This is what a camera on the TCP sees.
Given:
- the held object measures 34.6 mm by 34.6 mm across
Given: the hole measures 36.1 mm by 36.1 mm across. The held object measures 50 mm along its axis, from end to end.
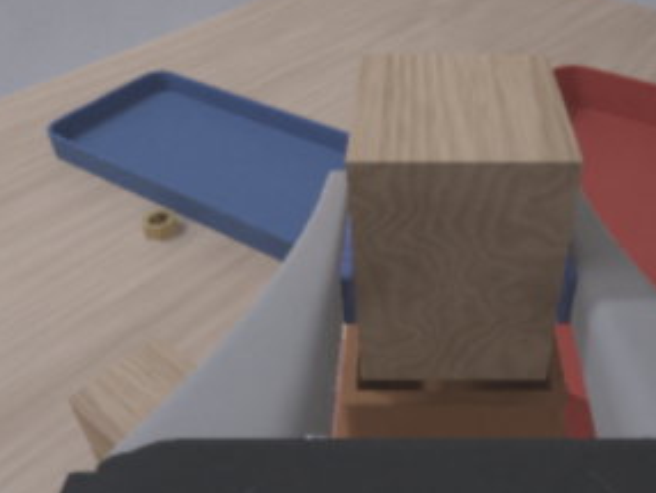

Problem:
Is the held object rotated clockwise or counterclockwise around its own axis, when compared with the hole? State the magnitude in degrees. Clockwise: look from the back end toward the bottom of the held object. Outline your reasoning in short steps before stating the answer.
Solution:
Across its bottom, its midline runs from [366, 309] to [533, 309]
Matched to the hole, that would run from [366, 309] to [533, 309]
So it's rolled about 0°
Answer: 0°
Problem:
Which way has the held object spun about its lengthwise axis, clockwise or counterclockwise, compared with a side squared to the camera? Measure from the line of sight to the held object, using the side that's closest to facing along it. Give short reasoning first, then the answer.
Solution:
Across its bottom, its midline runs from [366, 309] to [533, 309]
Square to the camera, that would run from [367, 304] to [533, 313]
So it's rolled about 4° counterclockwise
Answer: Counterclockwise
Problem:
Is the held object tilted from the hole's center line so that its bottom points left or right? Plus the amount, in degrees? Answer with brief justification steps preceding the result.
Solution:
Bottom at [449, 309]
30 mm back along its center line: [454, 195]
If it were straight, that would be at [454, 195]
The difference has a component of 0.2 px right
At about 5.49 px/mm, that's 0.2 / 5.49 = 0.0 mm
Its back end leans asin(0.0 / 30) = 0° that way
Answer: 0°
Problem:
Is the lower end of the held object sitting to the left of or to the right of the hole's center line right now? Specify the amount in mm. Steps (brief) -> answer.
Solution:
Bottom at [449, 309], hole at [450, 315]
Gap along the axis ≈ 2.5 mm
Pushed straight in, it lands at [449, 317]
Its miss has a component of 0.7 px left
Scale that way ≈ 4.77 px/mm
Offset = 0.7 / 4.77 = 0.1 mm
Answer: 0.1 mm left
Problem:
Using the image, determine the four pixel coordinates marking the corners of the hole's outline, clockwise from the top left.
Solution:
[369, 256], [525, 256], [549, 388], [358, 388]
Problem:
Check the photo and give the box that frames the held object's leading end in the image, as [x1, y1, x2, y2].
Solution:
[361, 251, 545, 379]
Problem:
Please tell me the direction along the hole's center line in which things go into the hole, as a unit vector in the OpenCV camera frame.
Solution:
[0.00, 0.82, 0.57]
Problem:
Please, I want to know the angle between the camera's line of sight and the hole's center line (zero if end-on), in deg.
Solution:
42
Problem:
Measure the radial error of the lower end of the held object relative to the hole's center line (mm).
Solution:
0.5
